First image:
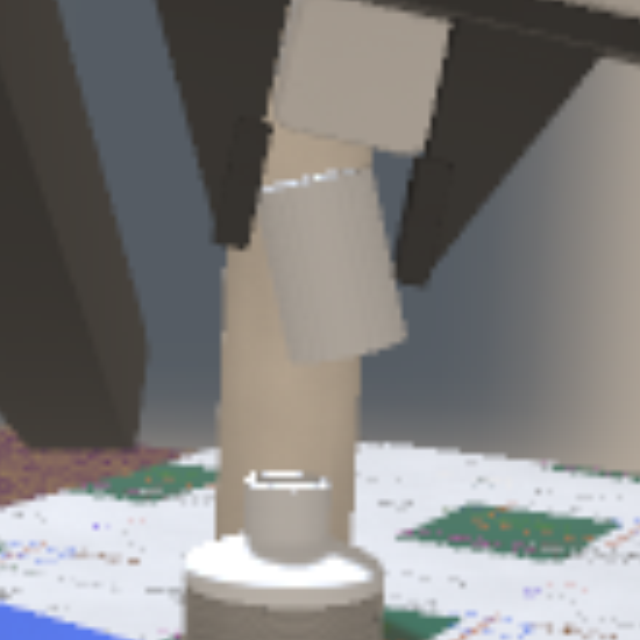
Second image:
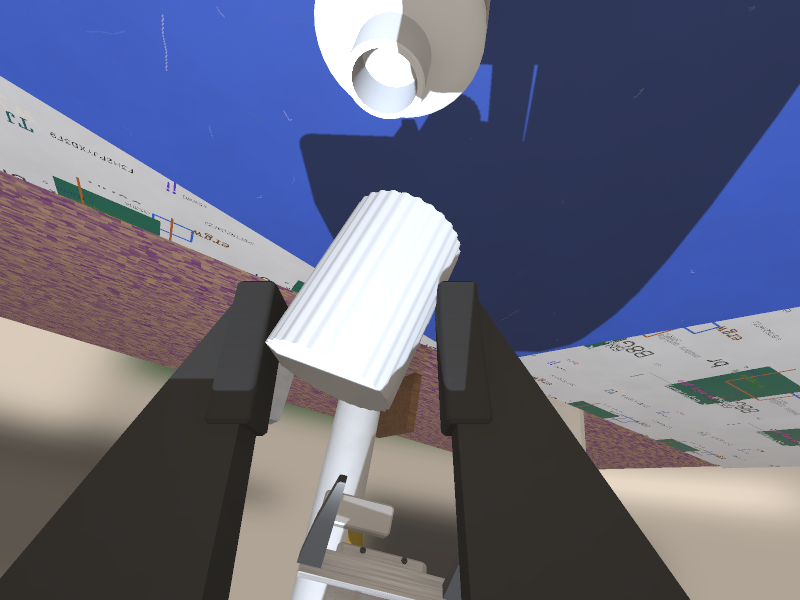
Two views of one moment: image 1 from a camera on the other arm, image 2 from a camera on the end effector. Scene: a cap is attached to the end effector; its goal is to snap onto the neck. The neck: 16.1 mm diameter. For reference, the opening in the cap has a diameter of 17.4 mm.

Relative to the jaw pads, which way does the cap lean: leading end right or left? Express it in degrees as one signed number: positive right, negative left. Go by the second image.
+24

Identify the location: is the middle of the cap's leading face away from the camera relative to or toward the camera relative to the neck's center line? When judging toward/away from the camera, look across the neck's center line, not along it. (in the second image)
Away

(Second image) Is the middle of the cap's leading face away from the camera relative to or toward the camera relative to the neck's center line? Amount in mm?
10.7 mm away

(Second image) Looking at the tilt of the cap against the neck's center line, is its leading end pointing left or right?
Right

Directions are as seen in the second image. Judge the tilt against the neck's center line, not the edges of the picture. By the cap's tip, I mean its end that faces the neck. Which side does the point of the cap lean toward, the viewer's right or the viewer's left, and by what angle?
The viewer's right, 14°

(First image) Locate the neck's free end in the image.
(288, 479)

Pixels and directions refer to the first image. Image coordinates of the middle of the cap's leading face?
(348, 349)

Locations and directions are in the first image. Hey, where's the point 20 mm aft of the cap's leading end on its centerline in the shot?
(325, 239)

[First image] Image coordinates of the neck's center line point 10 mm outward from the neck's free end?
(290, 426)

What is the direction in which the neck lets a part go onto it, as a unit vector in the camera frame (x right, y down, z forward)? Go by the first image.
[-0.05, 0.99, 0.12]

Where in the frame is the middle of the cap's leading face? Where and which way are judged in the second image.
(406, 234)

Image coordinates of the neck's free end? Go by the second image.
(384, 83)

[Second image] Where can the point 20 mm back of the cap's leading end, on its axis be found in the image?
(359, 320)

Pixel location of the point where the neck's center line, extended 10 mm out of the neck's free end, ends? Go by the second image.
(374, 114)

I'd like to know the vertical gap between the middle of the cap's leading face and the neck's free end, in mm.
26.5

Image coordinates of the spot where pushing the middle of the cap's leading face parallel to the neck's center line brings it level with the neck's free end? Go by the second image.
(425, 143)

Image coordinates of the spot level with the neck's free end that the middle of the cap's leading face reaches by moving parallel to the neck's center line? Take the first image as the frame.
(341, 494)

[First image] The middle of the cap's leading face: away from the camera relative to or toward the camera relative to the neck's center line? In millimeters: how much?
12.1 mm toward
